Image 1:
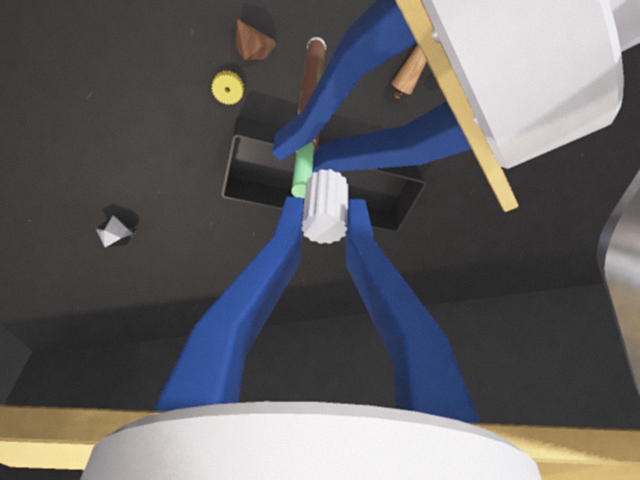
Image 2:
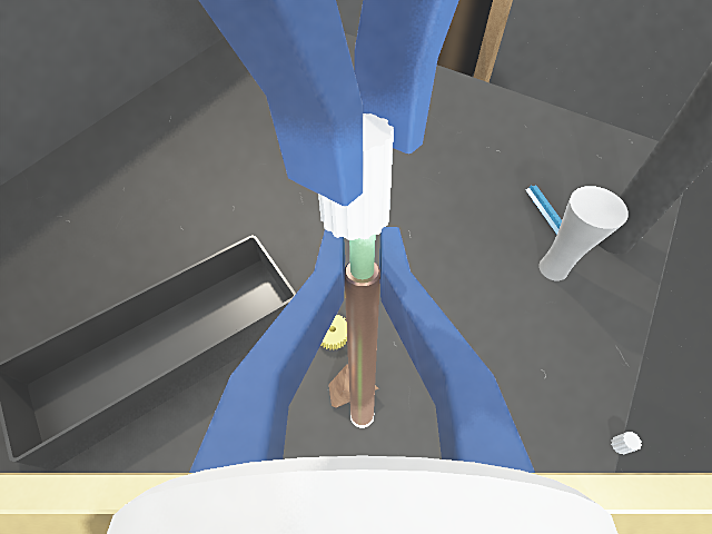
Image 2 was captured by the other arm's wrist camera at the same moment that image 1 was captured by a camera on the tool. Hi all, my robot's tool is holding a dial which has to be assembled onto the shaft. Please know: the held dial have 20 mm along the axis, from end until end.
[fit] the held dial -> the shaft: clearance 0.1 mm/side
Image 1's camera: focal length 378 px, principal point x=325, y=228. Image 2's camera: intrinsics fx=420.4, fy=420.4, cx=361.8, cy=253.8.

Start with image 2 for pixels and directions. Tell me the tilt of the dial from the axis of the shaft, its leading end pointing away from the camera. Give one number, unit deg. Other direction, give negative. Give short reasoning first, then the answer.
If it were straight, the dial would be seen about 48° from end-on
It's seen about 50° from end-on
Its tail end leans 50 - 48 = 2° away from the camera, so its leading end points toward the camera
=> -2
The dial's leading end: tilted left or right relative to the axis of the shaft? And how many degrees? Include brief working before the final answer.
Leading end at x=355, y=217
10 mm back along its center line: x=354, y=178
If it were straight, that would be at x=354, y=179
The difference has a component of 0.4 px left
At about 5.02 px/mm, that's 0.4 / 5.02 = 0.1 mm
Its tail end leans asin(0.1 / 10) = 1° that way, so its leading end points right
=> right, 1°
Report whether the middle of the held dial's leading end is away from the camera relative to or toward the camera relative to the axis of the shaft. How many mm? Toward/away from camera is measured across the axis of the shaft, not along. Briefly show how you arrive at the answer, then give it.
Image 2: leading end at x=355, y=217, shaft at x=362, y=193
Image 1: leading end at x=326, y=185, shaft at x=301, y=191
Let g be the gap along the axis, d the offset away from image 2's camera, and s the offset to the right in image 2
s ≈ -1.6 mm
In image 2 it looks -5.0 mm out along the axis: 0.78 g + 0.62 d + 0.01 s = -5.0
In image 1 it looks 8.8 mm across the axis (right is positive): -0.73 d - 0.69 s = 8.8
Solving: g = 2.0 mm, d = -10.5 mm
=> toward, 10.5 mm
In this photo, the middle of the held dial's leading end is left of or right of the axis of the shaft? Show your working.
Leading end at x=355, y=217, shaft at x=362, y=193
Gap along the axis ≈ 2.0 mm
Pushed straight on, it lands at x=355, y=224
Its miss has a component of 7.2 px left
Scale that way ≈ 4.38 px/mm
Offset = 7.2 / 4.38 = 1.6 mm
=> left
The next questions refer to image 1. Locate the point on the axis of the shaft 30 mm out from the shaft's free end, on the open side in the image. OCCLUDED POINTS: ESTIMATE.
x=294, y=255
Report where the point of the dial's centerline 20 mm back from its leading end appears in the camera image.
x=324, y=227
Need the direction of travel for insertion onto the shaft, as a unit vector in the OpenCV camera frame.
[0.03, -0.74, 0.67]
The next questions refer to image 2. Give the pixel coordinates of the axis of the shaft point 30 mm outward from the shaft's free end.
x=362, y=65
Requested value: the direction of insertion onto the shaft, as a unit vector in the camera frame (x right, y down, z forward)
[0.00, 0.69, 0.73]
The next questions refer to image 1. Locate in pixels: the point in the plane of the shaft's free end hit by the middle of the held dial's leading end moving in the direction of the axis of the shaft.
x=326, y=181
